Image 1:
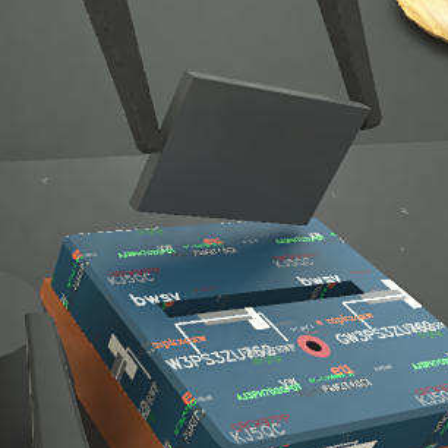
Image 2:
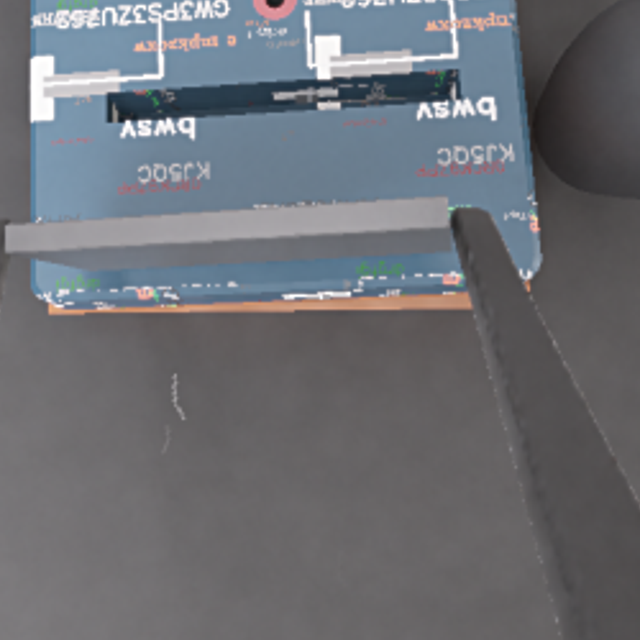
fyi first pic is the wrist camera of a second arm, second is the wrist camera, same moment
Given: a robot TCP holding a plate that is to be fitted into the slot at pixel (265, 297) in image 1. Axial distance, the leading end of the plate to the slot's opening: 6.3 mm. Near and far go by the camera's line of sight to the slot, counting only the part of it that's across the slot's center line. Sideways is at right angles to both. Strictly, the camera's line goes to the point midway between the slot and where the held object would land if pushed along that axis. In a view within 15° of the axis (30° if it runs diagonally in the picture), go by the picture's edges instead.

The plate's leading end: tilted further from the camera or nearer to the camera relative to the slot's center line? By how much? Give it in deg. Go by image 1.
8° nearer
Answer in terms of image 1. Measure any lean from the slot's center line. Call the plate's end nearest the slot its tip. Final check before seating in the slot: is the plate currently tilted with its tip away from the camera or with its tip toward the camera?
It is tilted with its tip 8° toward the camera.
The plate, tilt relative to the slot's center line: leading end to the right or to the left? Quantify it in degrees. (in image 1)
2° left
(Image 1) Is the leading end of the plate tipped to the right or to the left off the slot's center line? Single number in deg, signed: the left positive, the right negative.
2
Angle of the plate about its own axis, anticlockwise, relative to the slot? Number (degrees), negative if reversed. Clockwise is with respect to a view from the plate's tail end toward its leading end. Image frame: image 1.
-1
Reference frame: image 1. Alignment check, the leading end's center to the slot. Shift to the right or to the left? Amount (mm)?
19.4 mm right
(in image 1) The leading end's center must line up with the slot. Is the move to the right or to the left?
right
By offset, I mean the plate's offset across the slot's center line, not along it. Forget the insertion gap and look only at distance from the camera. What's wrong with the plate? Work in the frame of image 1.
Too far from the camera.
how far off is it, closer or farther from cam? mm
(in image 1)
farther, 22.7 mm
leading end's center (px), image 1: [222, 215]
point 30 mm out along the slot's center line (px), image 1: [314, 200]
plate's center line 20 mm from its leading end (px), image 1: [253, 151]
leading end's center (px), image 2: [263, 249]
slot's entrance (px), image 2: [279, 96]
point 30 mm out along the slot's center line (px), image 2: [272, 39]
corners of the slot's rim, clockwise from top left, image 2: [105, 92], [459, 68], [461, 100], [106, 123]
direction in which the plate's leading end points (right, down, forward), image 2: [0.25, 0.13, 0.96]
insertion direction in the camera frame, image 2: [0.12, 0.21, 0.97]
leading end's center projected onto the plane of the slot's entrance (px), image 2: [265, 255]
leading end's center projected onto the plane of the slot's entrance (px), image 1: [214, 234]
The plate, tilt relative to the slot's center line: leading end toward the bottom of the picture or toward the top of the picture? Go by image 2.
up
